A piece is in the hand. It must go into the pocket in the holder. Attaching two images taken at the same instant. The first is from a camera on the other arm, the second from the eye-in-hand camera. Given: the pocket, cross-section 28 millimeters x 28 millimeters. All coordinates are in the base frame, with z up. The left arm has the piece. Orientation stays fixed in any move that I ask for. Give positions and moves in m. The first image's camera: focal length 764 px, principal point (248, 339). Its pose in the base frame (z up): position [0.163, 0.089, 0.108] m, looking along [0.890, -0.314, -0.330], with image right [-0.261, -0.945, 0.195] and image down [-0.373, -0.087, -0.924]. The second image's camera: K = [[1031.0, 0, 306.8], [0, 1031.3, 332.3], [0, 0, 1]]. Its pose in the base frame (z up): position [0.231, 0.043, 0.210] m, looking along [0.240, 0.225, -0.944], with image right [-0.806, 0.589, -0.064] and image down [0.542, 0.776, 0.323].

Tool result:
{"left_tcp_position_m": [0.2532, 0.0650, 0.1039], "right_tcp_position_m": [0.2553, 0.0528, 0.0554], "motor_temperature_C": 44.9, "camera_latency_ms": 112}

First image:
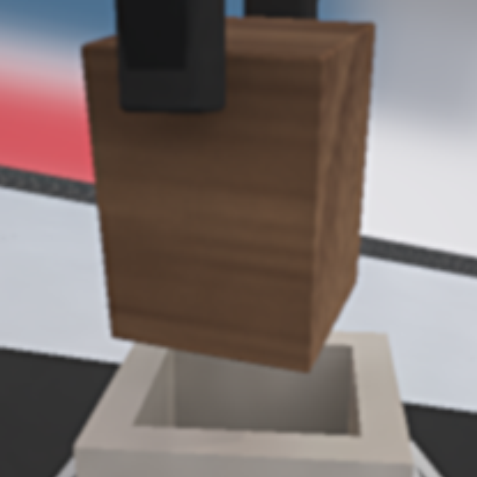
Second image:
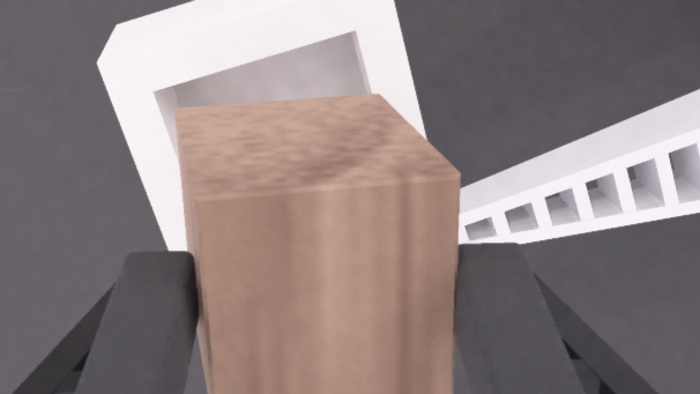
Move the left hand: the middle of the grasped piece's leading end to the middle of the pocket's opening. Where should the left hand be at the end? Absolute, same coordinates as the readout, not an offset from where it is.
[0.2515, 0.0617, 0.0945]
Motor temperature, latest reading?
44.9 C
